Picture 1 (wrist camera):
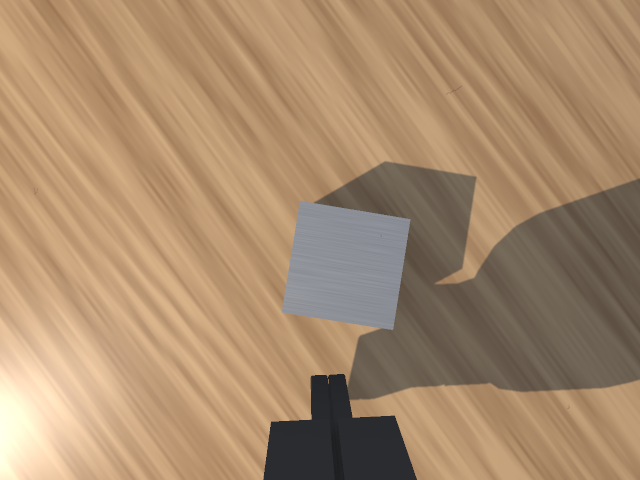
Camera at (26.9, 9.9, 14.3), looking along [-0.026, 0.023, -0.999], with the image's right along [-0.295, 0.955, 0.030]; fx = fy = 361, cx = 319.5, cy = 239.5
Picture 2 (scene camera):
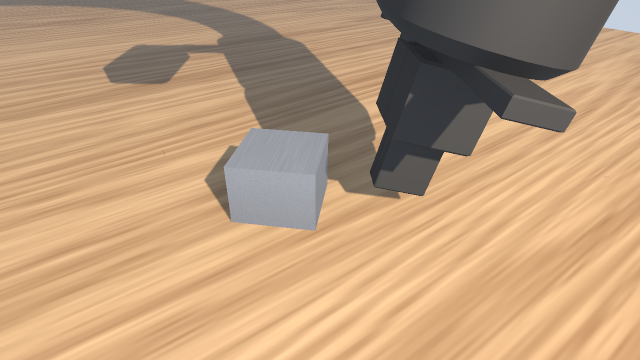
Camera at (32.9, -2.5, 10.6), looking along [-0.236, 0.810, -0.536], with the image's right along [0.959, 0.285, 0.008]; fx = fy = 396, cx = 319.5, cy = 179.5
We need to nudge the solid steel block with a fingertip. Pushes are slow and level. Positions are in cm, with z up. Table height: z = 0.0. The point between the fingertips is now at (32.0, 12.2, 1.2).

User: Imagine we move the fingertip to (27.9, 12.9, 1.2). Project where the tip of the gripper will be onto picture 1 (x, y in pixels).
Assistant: (379, 297)

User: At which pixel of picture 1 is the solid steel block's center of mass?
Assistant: (342, 263)

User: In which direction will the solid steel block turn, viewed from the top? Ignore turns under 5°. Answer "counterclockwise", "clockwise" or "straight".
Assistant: counterclockwise

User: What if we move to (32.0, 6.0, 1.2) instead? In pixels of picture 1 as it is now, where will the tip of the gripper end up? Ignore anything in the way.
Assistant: (161, 351)

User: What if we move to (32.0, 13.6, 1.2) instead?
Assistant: (366, 412)

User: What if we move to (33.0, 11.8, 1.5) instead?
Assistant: (309, 426)
